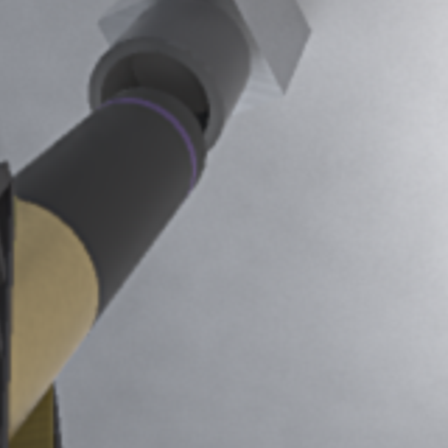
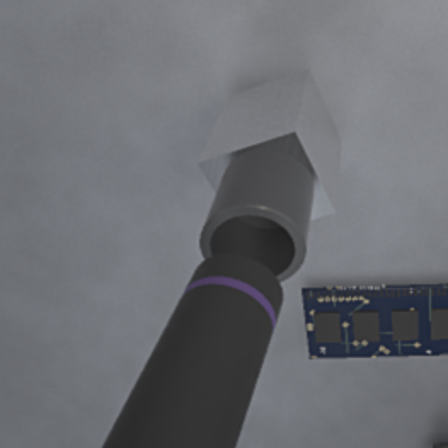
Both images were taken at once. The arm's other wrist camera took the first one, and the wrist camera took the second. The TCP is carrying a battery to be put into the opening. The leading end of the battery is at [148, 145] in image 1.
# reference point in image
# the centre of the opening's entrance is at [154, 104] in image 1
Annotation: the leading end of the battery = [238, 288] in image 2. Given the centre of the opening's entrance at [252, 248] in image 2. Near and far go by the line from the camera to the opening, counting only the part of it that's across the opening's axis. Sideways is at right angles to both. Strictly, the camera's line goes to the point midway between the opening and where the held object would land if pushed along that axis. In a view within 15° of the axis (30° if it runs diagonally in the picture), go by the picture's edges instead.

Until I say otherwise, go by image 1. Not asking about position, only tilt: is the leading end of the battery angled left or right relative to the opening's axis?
Right

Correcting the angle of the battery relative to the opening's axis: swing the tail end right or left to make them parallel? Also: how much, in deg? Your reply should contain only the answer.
Right, 5°

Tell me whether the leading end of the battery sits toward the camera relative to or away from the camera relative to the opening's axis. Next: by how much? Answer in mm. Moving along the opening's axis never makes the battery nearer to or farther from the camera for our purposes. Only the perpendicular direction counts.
Toward, 2 mm

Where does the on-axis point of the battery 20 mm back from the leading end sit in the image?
[98, 197]

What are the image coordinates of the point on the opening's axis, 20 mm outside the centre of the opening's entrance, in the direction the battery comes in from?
[113, 162]

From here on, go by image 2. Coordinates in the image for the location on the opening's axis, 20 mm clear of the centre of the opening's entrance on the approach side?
[232, 326]

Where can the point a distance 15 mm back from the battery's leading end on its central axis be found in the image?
[209, 357]

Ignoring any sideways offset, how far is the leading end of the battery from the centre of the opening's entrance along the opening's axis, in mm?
14 mm

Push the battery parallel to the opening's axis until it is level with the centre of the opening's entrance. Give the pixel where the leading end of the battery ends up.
[252, 236]

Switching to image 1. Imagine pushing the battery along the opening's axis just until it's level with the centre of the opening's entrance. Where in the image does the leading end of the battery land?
[174, 106]
